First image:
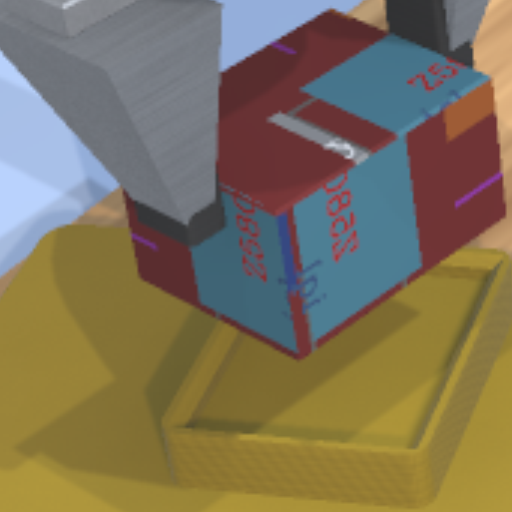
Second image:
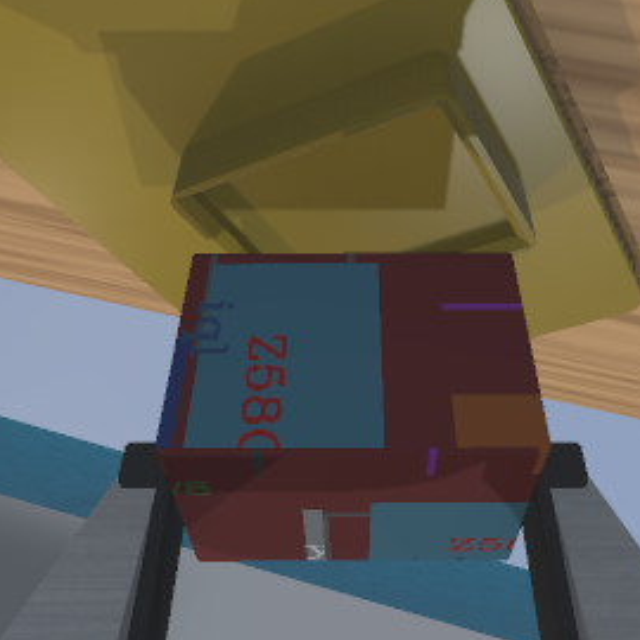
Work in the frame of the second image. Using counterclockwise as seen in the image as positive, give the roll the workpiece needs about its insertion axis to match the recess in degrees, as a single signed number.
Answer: 27
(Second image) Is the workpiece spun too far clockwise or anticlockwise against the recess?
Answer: clockwise
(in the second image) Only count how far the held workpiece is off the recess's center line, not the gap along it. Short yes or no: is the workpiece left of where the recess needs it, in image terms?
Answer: Yes
